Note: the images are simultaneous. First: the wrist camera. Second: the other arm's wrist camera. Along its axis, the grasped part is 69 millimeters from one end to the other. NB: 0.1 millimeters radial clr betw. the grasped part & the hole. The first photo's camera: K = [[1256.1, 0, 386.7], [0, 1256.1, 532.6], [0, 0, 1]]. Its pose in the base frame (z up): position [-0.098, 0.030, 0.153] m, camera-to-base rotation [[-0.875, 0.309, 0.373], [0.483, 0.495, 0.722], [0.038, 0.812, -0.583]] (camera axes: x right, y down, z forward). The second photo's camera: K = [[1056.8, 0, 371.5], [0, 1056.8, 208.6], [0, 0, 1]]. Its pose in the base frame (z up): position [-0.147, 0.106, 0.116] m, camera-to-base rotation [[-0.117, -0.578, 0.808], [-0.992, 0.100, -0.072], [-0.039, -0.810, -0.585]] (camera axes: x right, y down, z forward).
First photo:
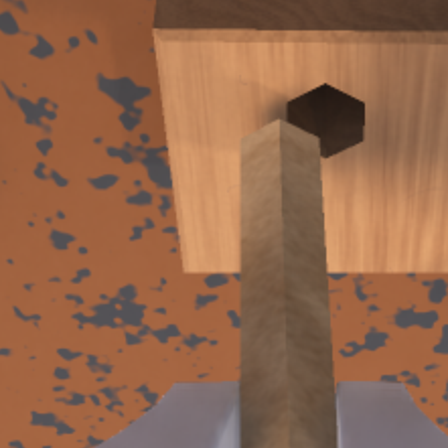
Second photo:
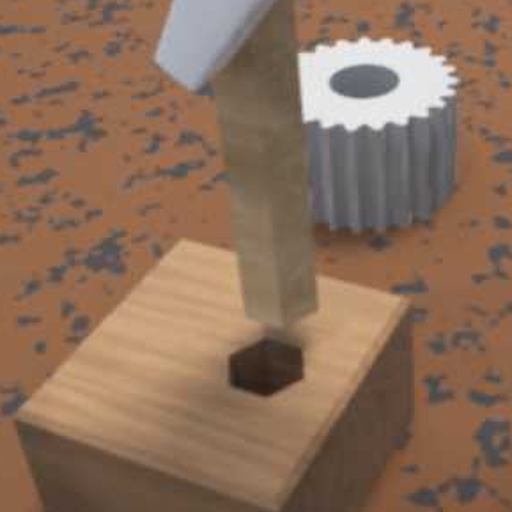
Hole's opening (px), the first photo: [325, 122]
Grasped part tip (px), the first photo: [280, 157]
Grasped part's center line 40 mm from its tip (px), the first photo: [288, 407]
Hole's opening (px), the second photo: [266, 366]
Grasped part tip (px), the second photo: [281, 299]
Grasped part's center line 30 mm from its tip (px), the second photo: [259, 94]
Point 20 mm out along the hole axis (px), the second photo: [248, 239]
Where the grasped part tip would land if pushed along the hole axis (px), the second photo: [286, 339]
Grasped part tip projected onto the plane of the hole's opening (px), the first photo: [281, 122]
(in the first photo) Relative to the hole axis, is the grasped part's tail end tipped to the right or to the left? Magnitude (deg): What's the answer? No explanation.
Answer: Right, 2°
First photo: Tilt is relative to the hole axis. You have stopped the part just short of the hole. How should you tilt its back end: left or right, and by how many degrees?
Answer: Left, 2°
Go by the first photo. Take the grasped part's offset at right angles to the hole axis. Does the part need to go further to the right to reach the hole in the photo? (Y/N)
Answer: Y
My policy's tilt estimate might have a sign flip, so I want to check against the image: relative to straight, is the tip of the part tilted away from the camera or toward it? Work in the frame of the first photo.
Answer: The tip is tilted away from the camera.
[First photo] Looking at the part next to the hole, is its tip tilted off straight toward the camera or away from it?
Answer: Its tip is tilted off away from the camera.
